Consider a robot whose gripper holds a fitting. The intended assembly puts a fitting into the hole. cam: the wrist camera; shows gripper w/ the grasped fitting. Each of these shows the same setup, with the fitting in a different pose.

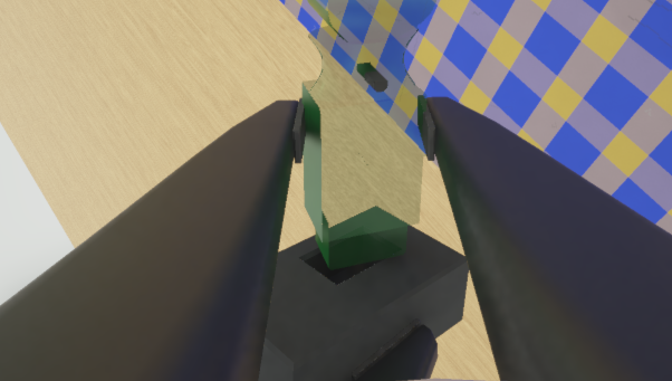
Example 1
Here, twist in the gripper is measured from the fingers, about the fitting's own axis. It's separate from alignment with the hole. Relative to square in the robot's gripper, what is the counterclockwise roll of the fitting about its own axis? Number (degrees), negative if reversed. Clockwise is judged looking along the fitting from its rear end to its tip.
+18
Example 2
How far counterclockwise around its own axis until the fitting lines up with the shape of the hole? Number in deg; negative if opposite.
+24

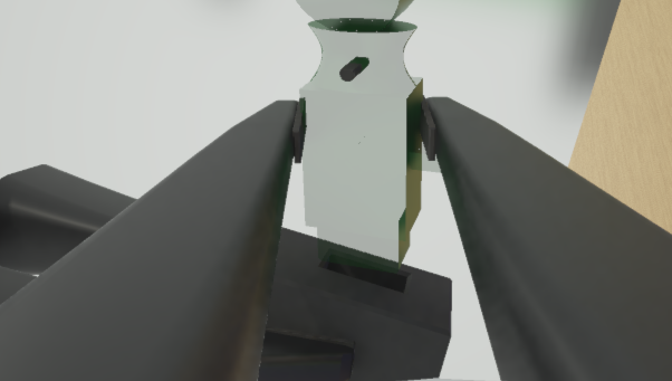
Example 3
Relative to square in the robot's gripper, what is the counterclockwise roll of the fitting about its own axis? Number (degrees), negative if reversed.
-19
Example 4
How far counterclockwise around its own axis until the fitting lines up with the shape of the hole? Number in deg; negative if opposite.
+8

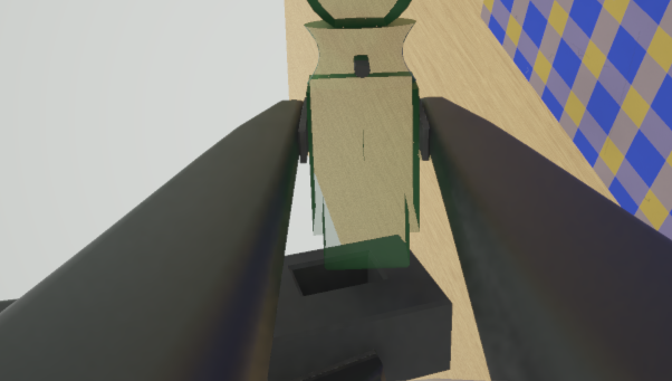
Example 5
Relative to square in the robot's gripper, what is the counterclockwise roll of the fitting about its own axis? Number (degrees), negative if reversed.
0
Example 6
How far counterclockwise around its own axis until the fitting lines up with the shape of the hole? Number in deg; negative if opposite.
+17

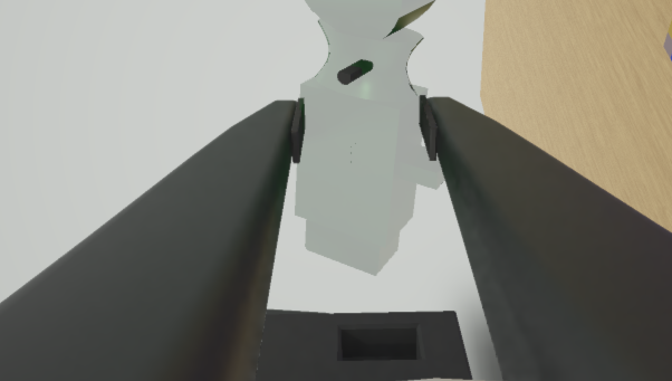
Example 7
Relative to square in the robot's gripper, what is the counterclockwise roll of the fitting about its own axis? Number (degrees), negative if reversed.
-29
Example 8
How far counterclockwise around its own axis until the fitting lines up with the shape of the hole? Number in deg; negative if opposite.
+28

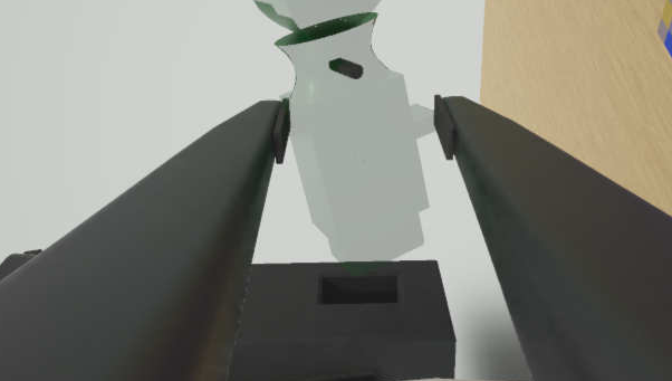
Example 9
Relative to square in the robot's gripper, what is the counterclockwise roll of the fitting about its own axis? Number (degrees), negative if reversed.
+26
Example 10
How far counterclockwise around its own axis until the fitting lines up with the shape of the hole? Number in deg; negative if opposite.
-26

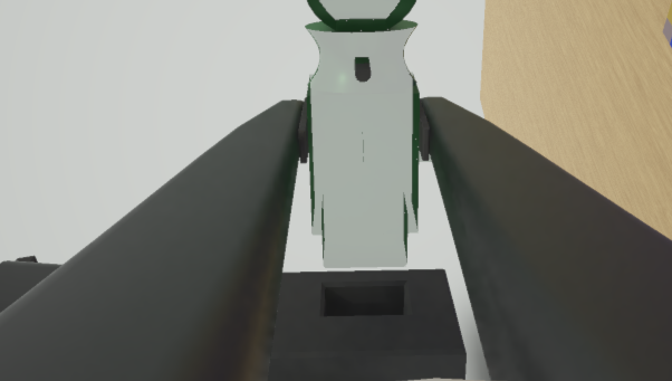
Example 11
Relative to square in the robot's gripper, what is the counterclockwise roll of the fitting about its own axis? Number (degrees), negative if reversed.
0
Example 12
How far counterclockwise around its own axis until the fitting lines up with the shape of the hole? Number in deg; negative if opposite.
0

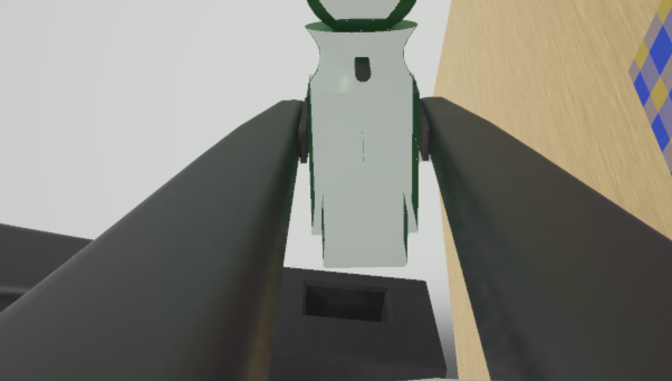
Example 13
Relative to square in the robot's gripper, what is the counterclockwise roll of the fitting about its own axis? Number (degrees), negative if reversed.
0
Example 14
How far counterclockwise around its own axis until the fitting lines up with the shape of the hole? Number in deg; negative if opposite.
+1

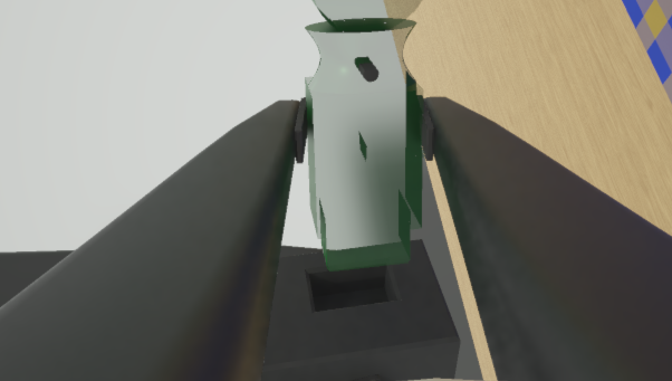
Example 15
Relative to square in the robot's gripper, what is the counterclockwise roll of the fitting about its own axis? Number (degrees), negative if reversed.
+9
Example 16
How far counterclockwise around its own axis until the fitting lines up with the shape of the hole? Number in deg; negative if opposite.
+1
